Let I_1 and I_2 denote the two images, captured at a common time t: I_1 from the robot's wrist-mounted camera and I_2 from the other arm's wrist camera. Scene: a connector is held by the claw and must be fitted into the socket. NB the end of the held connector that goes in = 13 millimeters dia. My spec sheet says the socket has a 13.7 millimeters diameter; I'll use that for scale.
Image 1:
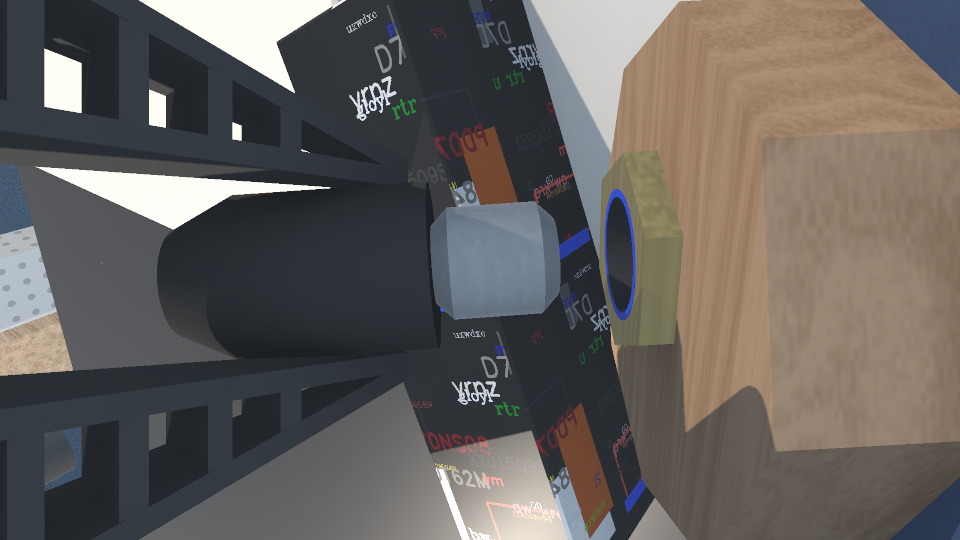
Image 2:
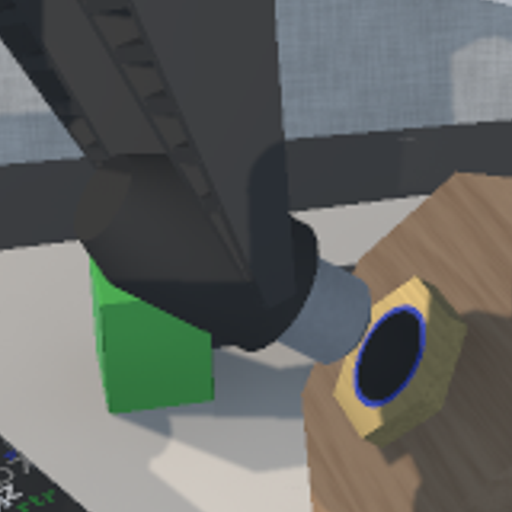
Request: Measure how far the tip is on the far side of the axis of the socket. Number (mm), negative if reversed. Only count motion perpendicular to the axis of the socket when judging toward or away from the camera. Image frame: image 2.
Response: 0.4
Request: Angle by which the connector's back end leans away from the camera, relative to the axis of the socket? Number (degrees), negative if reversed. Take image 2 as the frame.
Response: -1
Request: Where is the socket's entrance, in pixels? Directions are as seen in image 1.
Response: [618, 254]
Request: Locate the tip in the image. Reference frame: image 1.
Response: [554, 256]
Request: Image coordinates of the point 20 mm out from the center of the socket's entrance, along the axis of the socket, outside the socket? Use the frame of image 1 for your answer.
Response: [449, 263]
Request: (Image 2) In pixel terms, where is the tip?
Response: [350, 326]
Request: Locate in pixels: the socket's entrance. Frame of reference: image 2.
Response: [389, 355]
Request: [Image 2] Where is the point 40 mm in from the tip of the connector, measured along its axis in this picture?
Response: [120, 206]
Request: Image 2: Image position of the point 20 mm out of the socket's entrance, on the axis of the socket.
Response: [279, 299]
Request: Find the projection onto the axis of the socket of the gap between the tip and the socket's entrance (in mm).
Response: 7.7 mm
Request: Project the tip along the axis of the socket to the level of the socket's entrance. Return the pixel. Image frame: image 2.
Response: [391, 347]
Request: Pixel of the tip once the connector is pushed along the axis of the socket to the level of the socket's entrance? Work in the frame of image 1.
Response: [620, 252]
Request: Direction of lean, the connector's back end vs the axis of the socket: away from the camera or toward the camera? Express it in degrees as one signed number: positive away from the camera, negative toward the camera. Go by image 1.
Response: 0
